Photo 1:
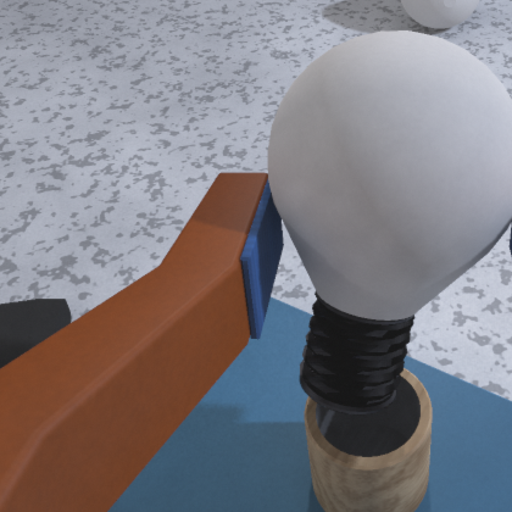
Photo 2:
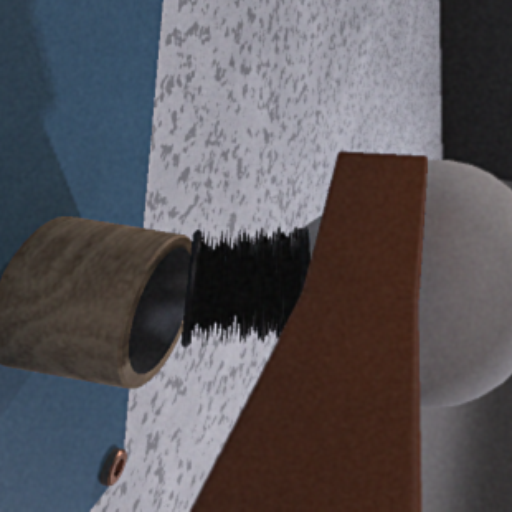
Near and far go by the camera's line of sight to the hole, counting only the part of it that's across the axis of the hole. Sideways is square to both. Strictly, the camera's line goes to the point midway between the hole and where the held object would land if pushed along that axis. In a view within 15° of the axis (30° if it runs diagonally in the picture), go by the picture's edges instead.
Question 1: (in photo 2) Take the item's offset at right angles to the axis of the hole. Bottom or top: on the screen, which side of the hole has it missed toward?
top

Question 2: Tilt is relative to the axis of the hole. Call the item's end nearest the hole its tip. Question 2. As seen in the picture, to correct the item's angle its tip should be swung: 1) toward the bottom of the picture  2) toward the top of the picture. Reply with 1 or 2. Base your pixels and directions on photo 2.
2

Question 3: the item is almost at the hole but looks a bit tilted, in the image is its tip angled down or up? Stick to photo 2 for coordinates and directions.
its tip is angled down.

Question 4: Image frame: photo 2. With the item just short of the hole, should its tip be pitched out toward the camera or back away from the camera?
Back away from the camera

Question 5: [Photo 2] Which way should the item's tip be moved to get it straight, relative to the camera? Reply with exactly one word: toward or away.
away

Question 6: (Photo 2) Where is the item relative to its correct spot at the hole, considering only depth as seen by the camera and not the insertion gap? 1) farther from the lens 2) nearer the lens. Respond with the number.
2
